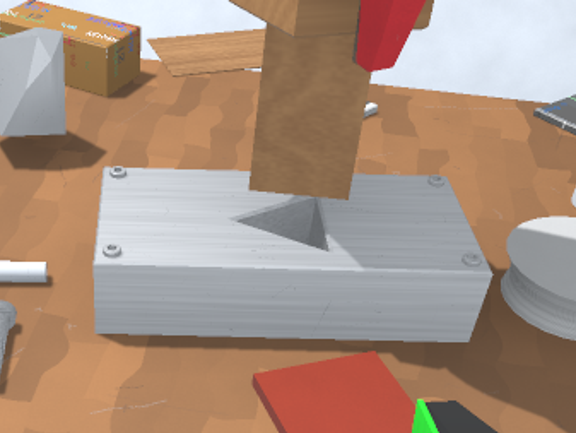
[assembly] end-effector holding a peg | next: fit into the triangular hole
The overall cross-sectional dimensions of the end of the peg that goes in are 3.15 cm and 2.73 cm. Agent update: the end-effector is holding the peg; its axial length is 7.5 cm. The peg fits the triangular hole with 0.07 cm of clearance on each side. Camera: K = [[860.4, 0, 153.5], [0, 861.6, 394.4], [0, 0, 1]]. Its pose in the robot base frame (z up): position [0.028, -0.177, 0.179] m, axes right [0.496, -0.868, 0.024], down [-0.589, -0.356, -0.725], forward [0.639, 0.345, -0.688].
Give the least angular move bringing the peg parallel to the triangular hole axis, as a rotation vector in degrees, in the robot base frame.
[3, -6, 0]

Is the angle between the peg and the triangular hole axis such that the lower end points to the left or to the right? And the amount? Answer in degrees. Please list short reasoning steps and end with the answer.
Lower end at (298, 183)
50 mm back along its center line: (322, 20)
If it were straight, that would be at (323, 26)
The difference has a component of 1.9 px to the left
At about 3.51 px/mm, that's 1.9 / 3.51 = 0.5 mm
Its tail end leans asin(0.5 / 50) = 1° that way, so its lower end points to the right
Answer: Right, 1 degree

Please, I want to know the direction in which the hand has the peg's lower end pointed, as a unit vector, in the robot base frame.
[-0.10, -0.04, -0.99]

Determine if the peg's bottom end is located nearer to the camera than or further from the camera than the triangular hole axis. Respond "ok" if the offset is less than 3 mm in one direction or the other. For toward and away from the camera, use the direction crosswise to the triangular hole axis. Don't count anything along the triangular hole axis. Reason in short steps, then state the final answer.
Lower end at (298, 183), triangular hole at (293, 220)
Gap along the axis ≈ 9.8 mm
Pushed straight in, it lands at (294, 210)
Its miss has a component of 10.4 px further from the camera
Scale that way ≈ 1.6 px/mm
Offset = 10.4 / 1.6 = 6.5 mm
Answer: Further

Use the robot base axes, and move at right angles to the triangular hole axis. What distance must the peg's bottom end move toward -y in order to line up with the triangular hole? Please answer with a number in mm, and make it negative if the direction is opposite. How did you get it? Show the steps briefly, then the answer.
Move to the right ≈ 0.1 mm, along [0.31, -0.95, 0.00]
Move further from the camera ≈ -6.5 mm, along [0.95, 0.31, 0.00]
y: 0.1 × -0.95 + -6.5 × 0.31 = -2.1 mm
Answer: 2.1

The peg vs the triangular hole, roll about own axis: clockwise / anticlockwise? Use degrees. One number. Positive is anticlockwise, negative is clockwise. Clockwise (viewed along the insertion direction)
21

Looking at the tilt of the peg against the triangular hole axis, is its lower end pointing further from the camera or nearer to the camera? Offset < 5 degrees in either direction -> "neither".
Nearer

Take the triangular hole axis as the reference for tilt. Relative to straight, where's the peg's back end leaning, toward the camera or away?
It's leaning away from the camera.

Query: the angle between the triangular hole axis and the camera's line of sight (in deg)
59 degrees
